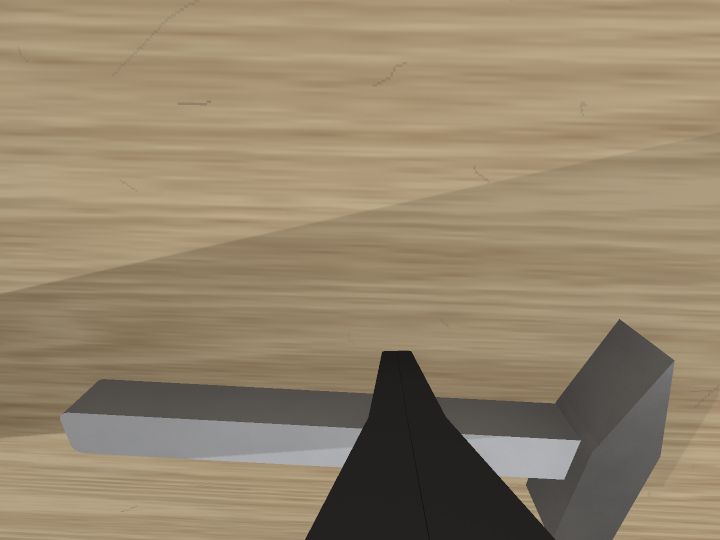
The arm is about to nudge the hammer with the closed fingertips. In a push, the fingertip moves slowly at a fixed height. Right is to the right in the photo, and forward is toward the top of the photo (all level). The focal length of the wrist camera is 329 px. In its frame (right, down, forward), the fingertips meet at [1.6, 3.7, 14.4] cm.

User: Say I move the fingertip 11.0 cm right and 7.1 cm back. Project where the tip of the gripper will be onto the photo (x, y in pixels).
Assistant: [603, 471]

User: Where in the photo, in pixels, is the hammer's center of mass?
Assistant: [557, 450]

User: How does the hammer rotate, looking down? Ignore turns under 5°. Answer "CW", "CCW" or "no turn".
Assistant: no turn

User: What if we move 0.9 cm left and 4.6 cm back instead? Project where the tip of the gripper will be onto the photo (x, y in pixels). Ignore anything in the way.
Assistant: [373, 430]

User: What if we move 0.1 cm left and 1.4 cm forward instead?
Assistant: [395, 326]

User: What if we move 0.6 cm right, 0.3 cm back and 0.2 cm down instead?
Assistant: [410, 358]

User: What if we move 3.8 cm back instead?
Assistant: [393, 419]
